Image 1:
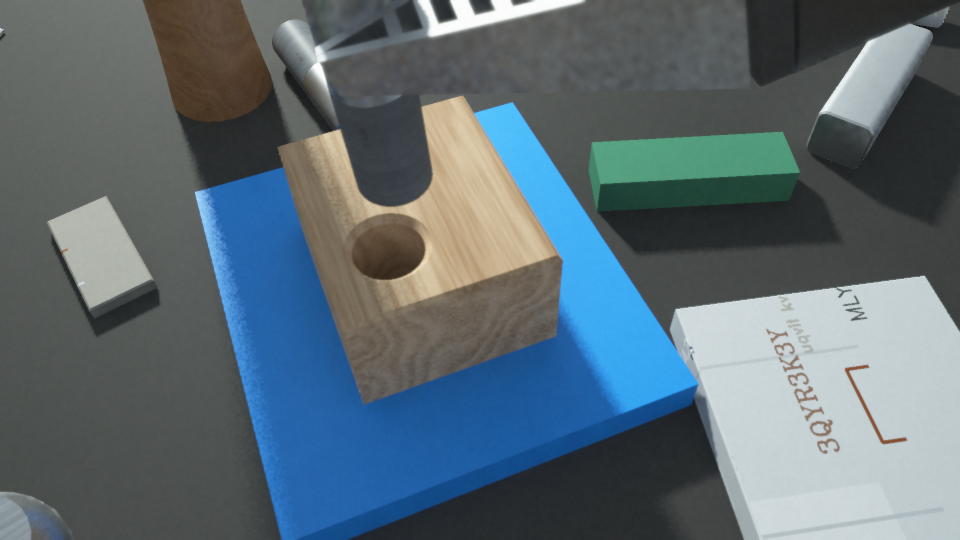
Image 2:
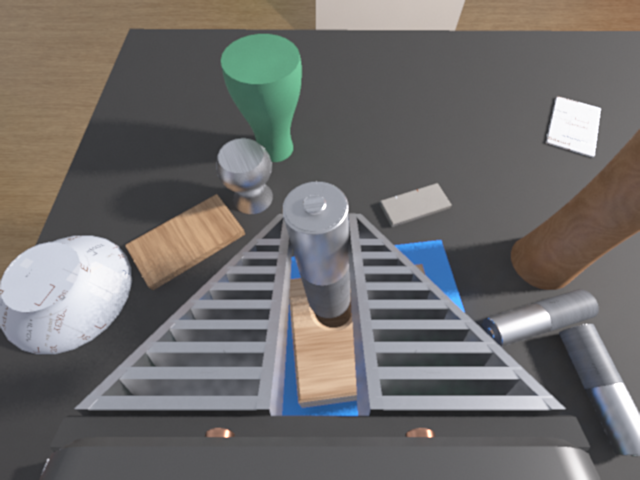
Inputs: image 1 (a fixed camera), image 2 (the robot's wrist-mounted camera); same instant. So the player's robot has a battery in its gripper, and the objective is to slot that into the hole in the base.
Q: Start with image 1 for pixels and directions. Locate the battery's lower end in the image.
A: (394, 177)
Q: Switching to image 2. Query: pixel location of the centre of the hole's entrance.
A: (333, 307)
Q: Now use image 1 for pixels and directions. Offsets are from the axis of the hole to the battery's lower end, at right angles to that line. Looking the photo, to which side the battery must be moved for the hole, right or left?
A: Left
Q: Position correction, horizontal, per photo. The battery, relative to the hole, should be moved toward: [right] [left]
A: Left
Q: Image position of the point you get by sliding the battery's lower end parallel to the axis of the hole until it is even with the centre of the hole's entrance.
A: (405, 250)
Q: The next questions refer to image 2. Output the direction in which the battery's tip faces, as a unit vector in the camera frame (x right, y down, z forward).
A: [0.08, 0.53, 0.85]
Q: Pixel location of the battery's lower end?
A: (328, 297)
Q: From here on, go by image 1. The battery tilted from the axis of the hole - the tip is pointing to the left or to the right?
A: right
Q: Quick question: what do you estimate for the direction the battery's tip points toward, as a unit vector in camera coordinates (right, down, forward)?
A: [0.06, 0.54, 0.84]
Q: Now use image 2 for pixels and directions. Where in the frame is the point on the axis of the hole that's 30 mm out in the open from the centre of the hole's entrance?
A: (335, 285)
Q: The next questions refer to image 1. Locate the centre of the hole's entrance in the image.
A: (387, 246)
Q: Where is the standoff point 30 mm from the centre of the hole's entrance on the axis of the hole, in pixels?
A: (373, 164)
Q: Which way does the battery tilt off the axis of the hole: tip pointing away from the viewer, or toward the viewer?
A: away
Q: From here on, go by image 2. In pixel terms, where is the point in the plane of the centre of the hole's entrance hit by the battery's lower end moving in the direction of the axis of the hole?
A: (327, 315)
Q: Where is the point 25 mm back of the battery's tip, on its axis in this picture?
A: (324, 271)
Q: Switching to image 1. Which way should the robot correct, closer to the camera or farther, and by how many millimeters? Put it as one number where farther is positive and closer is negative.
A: +2.5 mm
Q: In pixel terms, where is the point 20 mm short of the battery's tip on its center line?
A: (381, 118)
